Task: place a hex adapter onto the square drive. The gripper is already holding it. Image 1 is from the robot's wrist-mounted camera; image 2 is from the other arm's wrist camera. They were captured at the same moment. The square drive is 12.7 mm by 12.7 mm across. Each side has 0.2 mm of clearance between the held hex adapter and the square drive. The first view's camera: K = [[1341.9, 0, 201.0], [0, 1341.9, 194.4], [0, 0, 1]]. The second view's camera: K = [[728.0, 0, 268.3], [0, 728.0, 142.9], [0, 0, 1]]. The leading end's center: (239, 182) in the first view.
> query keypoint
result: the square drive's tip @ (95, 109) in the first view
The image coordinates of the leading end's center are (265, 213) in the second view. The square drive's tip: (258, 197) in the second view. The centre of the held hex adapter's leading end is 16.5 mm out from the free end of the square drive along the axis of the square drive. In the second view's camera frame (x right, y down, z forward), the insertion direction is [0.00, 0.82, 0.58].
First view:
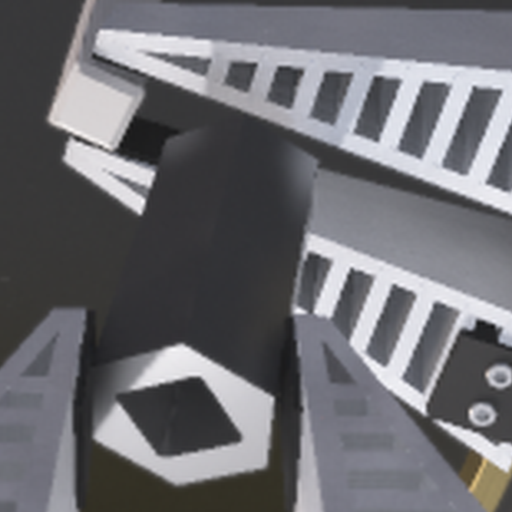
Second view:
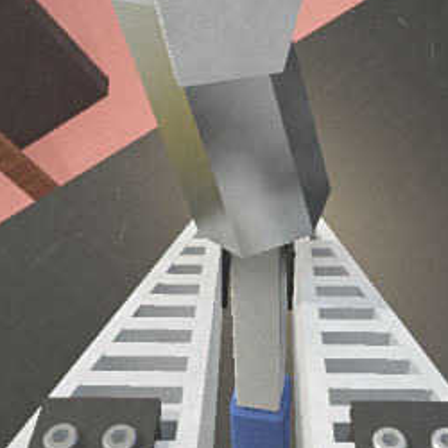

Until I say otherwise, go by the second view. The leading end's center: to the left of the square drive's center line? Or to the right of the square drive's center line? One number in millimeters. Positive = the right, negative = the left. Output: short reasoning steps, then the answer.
Leading end at (265, 213), square drive at (258, 197)
Gap along the axis ≈ 16.5 mm
Pushed straight on, it lands at (266, 272)
Its miss has a component of 6.7 px to the right
Scale that way ≈ 4.46 px/mm
Offset = 6.7 / 4.46 = 1.5 mm
So: +1.5
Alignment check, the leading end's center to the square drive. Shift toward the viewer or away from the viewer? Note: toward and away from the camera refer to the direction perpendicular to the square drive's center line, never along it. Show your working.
The second view: leading end at (265, 213), square drive at (258, 197)
The first view: leading end at (239, 182), square drive at (95, 109)
Let g be the gap along the axis, d the offset away from the second view's camera, and s the offset to the right in the second view
s ≈ 1.5 mm
In the second view it looks -3.1 mm out along the axis: 0.77 g + 0.64 d = -3.1
In the first view it looks 24.8 mm across the axis (right is positive): -1.0 d + 0.02 s = 24.8
Solving: g = 16.6 mm, d = -24.8 mm
So: Away
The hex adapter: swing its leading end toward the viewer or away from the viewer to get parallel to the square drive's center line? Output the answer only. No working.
Away
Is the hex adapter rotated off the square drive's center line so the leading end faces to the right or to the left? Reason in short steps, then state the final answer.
Leading end at (265, 213)
20 mm back along its center line: (238, 127)
If it were straight, that would be at (265, 129)
The difference has a component of 26.9 px to the left
At about 5.48 px/mm, that's 26.9 / 5.48 = 4.9 mm
Its tail end leans asin(4.9 / 20) = 14° that way, so its leading end points to the right
So: Right
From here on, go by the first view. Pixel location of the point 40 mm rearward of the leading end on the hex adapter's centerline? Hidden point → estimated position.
(193, 364)
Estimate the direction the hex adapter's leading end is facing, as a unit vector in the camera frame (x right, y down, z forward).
[0.18, -0.62, 0.76]
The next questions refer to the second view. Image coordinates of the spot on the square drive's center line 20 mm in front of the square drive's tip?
(258, 127)
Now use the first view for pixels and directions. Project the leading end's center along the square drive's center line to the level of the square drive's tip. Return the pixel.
(239, 139)
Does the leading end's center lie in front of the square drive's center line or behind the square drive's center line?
Behind
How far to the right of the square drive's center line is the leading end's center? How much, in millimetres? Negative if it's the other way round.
+24.8
